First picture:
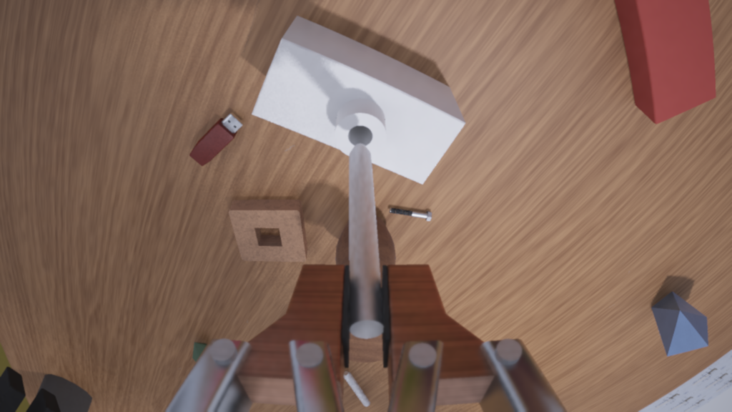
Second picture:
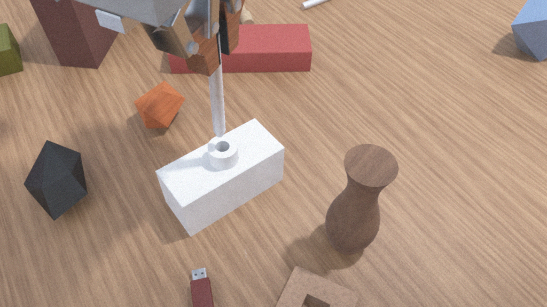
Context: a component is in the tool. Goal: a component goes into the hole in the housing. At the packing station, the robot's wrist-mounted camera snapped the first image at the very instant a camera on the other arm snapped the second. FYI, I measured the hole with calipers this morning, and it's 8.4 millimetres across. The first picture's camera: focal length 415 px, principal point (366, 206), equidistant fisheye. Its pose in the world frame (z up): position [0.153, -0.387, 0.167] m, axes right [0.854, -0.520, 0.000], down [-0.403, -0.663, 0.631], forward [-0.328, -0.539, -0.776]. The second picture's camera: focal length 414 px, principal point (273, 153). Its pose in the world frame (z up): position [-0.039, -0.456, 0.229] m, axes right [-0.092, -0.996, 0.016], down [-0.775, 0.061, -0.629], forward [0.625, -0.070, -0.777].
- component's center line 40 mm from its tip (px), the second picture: (215, 79)
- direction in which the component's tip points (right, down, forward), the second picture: [-0.05, 0.64, 0.76]
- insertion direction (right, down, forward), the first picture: [0.00, -0.63, 0.78]
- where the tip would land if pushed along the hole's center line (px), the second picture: (221, 145)
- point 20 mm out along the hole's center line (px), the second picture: (219, 122)

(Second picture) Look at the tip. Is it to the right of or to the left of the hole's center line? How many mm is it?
left, 1 mm
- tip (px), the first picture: (359, 149)
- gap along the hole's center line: 10 mm
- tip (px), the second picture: (219, 134)
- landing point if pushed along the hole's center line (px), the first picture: (360, 134)
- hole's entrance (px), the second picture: (222, 146)
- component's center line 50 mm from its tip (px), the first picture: (364, 270)

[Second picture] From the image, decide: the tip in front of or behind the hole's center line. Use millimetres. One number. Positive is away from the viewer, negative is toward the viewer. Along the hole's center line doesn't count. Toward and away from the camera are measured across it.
0
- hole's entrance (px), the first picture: (360, 136)
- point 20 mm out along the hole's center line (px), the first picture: (359, 169)

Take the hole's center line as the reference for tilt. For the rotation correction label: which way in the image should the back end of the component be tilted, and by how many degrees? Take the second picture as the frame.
Left, 2°

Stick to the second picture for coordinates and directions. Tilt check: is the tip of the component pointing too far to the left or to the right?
left
